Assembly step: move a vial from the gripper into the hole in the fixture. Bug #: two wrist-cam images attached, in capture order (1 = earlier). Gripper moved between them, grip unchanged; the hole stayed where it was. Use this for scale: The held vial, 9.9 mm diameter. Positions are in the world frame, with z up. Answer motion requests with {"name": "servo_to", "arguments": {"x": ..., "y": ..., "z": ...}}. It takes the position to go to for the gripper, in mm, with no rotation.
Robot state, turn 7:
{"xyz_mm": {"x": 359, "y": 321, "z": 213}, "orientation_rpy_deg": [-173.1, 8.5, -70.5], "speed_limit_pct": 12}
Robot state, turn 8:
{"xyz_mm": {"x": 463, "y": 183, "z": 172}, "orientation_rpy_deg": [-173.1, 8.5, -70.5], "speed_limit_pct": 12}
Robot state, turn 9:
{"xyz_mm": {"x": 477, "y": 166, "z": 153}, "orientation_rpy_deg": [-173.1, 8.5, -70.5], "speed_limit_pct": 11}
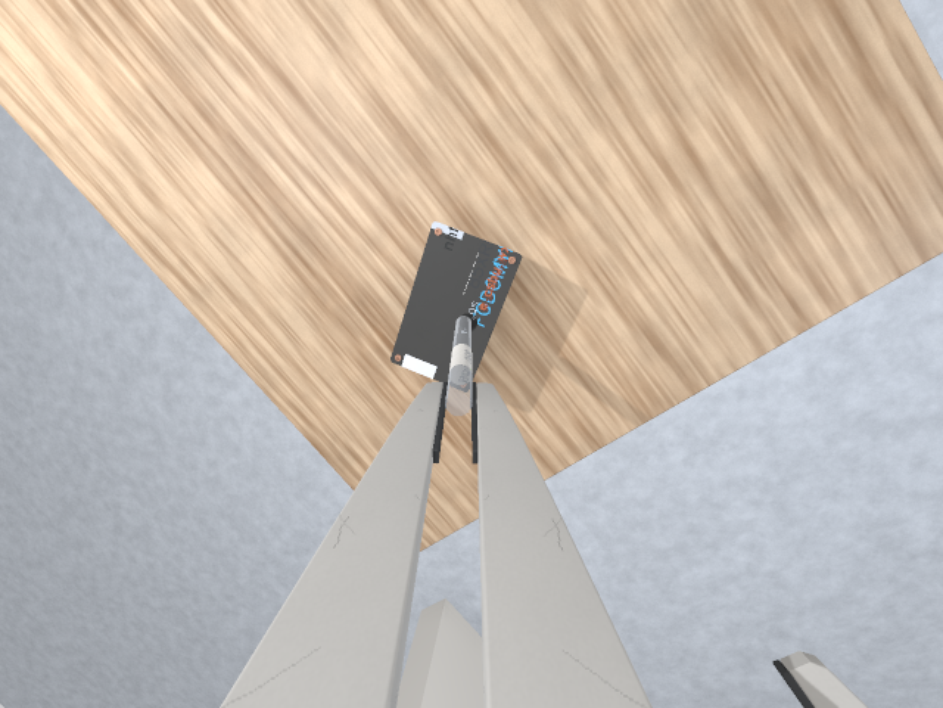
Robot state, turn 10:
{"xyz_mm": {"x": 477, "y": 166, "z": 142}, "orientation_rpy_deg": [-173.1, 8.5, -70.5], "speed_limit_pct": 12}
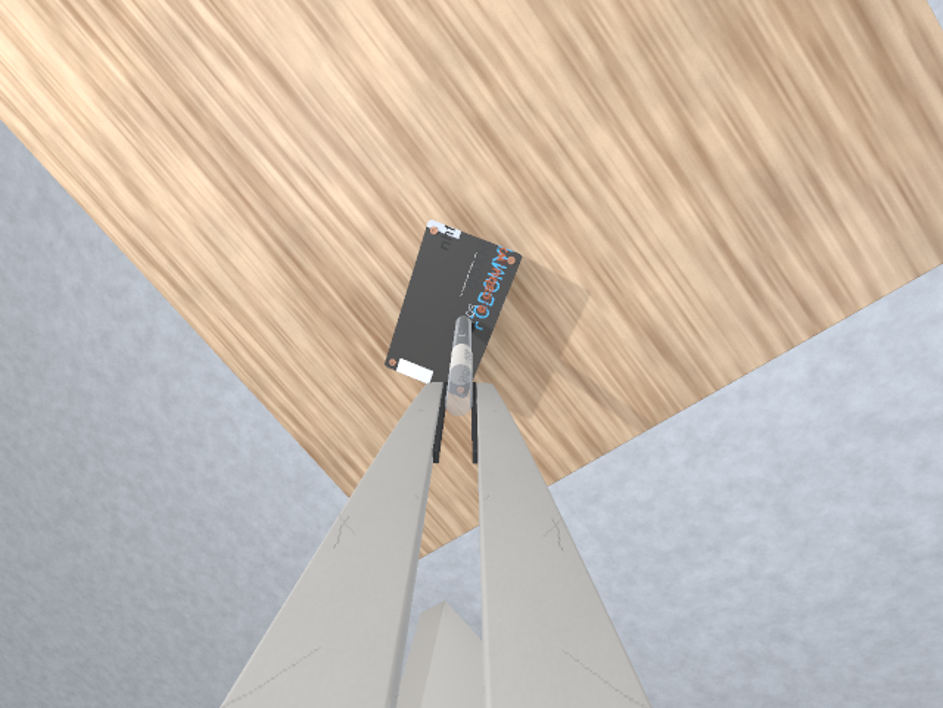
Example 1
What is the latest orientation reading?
[-173.1, 8.5, -70.5]

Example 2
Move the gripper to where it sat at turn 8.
{"name": "servo_to", "arguments": {"x": 463, "y": 183, "z": 172}}
